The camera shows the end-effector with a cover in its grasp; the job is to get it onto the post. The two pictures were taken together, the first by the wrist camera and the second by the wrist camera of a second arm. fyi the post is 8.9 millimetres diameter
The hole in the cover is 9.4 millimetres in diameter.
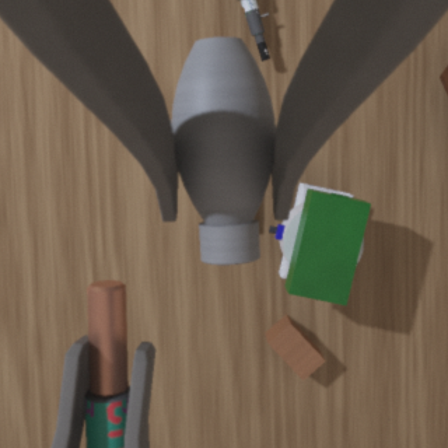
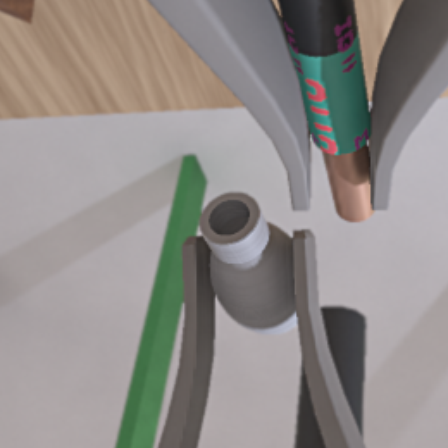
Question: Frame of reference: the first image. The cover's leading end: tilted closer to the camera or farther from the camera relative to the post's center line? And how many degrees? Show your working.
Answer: If it were straight, the cover would be seen about 79° from end-on
It's seen about 79° from end-on
Its tail end leans 79 - 79 = 0°
=> 0°
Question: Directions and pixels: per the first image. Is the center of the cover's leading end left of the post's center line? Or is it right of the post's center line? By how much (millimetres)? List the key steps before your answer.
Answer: Leading end at (230, 259), post at (106, 283)
Gap along the axis ≈ 4.9 mm
Pushed straight on, it lands at (231, 279)
Its miss has a component of 124.4 px right
Scale that way ≈ 4.3 px/mm
Offset = 124.4 / 4.3 = 28.9 mm
=> Right, 28.9 mm
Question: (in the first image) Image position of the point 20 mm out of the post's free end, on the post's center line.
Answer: (104, 197)
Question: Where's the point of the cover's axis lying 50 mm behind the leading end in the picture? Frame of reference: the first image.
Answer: (218, 43)
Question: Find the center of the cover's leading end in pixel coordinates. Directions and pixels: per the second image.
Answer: (229, 217)
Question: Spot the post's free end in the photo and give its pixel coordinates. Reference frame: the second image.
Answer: (356, 206)
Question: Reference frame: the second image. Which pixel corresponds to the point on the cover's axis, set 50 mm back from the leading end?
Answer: (280, 312)
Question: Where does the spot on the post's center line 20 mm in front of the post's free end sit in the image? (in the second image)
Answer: (365, 252)
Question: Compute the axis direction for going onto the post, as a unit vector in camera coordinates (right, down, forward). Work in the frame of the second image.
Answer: [-0.12, -0.60, -0.80]
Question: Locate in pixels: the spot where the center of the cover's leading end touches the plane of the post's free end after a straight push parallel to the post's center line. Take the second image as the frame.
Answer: (223, 205)
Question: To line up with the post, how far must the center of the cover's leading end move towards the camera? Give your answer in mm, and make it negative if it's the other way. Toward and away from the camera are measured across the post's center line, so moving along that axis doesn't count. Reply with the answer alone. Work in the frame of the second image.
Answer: 11.0
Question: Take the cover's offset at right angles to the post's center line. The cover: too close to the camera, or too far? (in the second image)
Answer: Too far
